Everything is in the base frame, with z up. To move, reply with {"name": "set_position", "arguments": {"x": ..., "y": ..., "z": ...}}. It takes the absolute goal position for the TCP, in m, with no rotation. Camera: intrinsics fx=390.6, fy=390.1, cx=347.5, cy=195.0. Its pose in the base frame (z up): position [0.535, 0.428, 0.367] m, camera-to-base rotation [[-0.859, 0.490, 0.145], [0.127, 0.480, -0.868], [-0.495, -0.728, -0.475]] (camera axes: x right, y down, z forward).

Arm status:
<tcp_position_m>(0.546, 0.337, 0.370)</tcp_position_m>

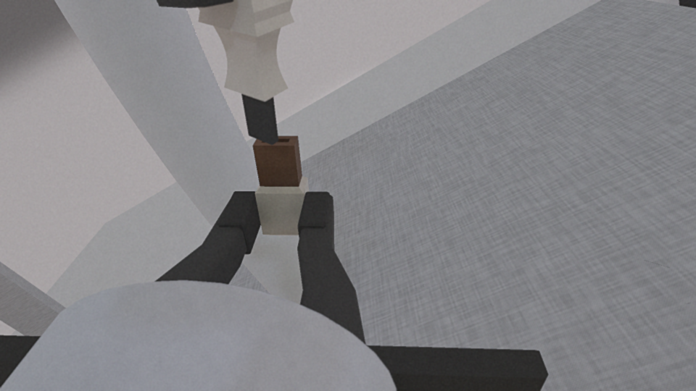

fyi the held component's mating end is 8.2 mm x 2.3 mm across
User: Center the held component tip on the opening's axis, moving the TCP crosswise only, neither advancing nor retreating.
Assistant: {"name": "set_position", "arguments": {"x": 0.544, "y": 0.317, "z": 0.371}}
